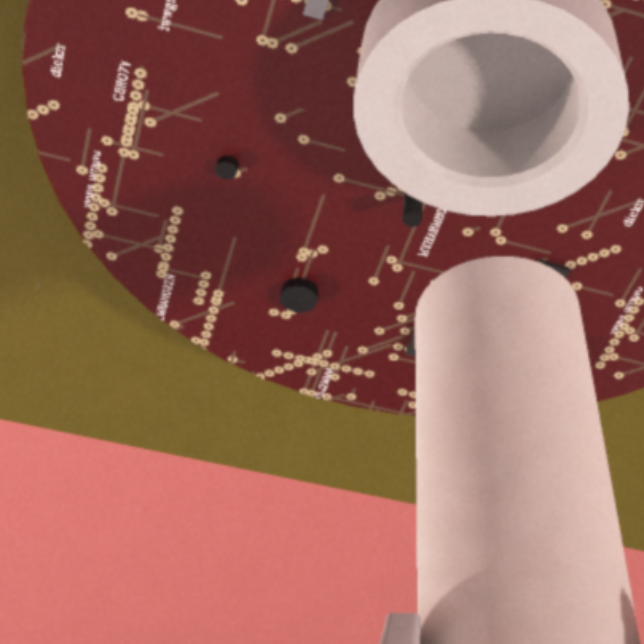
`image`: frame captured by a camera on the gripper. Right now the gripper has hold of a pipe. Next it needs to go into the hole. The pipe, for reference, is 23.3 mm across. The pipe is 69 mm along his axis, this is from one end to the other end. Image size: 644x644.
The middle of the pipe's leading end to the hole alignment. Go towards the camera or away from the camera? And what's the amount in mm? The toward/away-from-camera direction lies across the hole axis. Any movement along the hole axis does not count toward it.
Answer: 19 mm towards
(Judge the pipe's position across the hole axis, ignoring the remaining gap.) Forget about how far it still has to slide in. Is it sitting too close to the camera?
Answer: No
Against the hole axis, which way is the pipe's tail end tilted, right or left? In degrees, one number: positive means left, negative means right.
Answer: -3
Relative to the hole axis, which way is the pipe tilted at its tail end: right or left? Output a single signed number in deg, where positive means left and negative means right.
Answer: -3
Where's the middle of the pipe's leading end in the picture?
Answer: (497, 316)
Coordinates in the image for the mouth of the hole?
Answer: (490, 112)
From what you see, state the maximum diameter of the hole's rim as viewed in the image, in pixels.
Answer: 180
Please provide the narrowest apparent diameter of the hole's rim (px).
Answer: 144
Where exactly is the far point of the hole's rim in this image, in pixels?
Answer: (493, 181)
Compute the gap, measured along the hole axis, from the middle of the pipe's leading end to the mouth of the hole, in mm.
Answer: 23
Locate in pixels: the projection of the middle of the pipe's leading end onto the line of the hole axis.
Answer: (494, 217)
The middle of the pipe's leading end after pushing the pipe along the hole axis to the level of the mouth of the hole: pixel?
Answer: (493, 206)
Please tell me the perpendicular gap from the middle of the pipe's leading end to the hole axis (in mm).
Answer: 19
